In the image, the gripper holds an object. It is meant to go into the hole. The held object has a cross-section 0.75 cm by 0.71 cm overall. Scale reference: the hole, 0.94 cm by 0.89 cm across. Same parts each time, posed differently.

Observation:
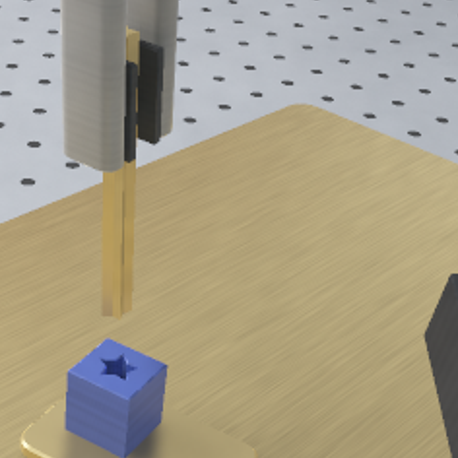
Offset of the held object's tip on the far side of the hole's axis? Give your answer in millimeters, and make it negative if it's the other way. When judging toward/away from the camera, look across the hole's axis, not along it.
8.4

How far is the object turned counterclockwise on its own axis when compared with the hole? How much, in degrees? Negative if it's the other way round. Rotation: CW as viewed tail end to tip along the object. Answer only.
-3

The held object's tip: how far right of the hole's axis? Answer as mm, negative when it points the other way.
-1.7

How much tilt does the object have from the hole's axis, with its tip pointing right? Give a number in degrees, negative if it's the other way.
3
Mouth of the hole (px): [118, 367]

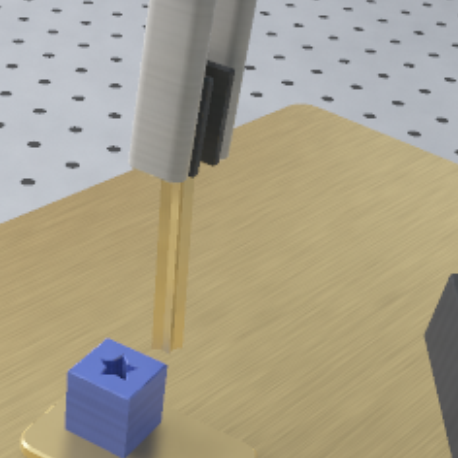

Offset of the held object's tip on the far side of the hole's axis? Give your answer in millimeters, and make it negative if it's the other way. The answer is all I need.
4.3

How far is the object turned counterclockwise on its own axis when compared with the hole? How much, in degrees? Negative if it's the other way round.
-12

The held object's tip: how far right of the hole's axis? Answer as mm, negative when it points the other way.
10.9

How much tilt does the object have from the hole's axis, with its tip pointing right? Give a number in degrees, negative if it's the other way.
2
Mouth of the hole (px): [118, 367]

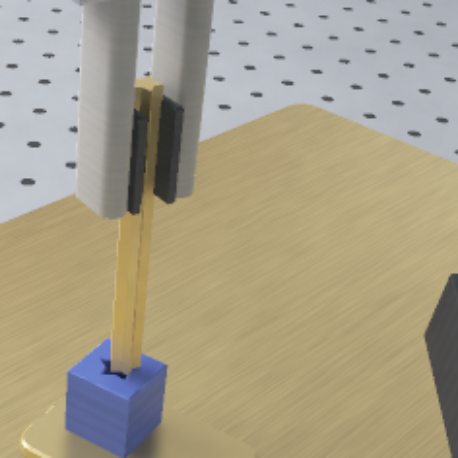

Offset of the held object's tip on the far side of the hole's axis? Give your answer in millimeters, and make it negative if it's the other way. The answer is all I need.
-0.8

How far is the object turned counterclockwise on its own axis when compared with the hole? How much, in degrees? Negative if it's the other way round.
-2

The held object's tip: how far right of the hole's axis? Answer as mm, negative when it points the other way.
1.3

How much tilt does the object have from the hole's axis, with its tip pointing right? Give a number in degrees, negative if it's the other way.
1
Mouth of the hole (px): [118, 367]

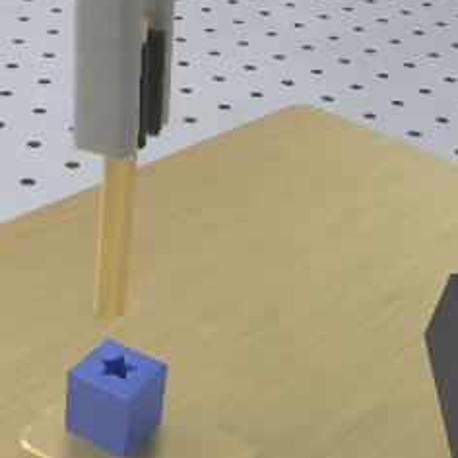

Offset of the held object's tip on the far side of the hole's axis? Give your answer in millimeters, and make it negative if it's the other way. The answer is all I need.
5.1

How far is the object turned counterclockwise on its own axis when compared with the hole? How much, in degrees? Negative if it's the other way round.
4

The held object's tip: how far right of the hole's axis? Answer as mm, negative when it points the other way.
-3.2

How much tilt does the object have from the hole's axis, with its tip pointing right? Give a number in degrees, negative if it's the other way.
0
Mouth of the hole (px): [118, 367]

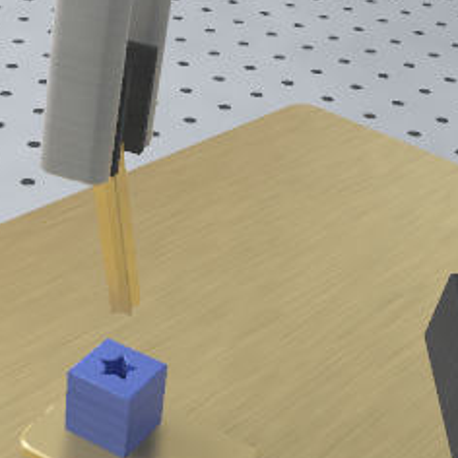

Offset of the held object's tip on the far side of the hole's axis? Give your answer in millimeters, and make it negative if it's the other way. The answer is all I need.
4.3

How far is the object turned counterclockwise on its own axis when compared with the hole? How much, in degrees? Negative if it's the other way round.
1

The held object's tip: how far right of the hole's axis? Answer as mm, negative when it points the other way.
0.2

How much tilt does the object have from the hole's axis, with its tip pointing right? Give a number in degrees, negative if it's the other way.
8
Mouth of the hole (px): [118, 367]

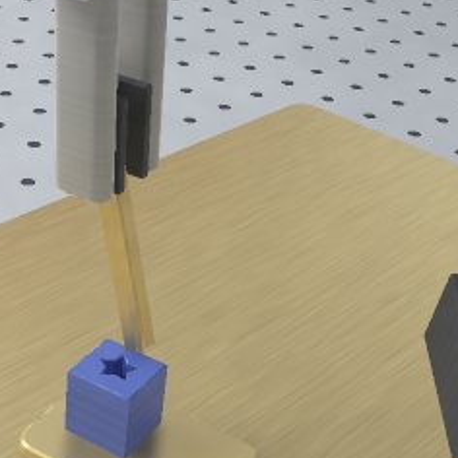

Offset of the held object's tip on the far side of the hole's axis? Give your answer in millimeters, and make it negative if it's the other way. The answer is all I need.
8.4

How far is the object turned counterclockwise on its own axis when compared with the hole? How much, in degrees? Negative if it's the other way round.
-6

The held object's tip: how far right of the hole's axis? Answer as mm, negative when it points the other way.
4.6

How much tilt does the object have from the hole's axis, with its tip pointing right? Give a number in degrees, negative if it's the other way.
12
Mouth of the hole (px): [118, 367]

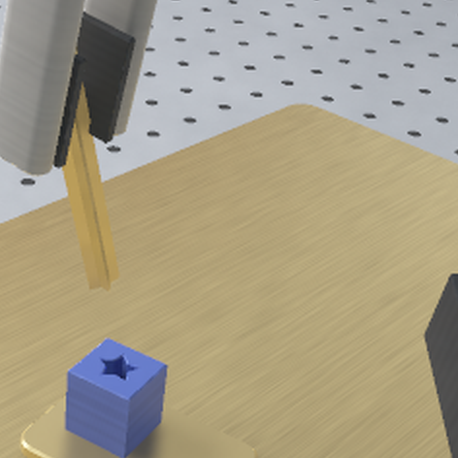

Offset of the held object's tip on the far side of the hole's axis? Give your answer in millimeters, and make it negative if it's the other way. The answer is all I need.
1.5

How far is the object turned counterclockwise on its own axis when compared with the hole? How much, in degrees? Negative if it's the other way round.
3

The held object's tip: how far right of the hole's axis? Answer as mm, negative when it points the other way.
-5.1

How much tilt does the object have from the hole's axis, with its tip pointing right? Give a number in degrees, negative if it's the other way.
10
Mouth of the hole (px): [118, 367]

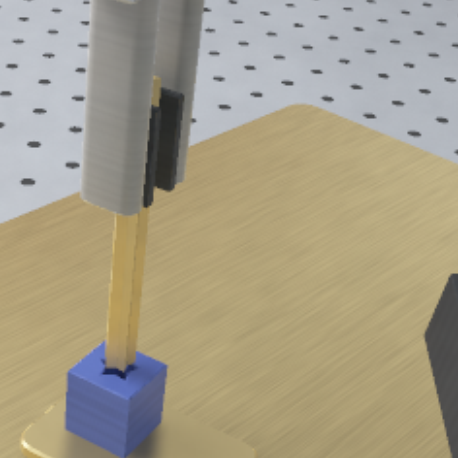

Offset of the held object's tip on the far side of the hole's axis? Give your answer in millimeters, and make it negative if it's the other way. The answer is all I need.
0.0

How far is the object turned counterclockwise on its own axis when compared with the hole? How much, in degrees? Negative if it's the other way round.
0

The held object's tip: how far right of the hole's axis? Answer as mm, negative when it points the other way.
0.0

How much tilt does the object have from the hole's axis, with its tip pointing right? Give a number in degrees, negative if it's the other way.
0
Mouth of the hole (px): [118, 367]
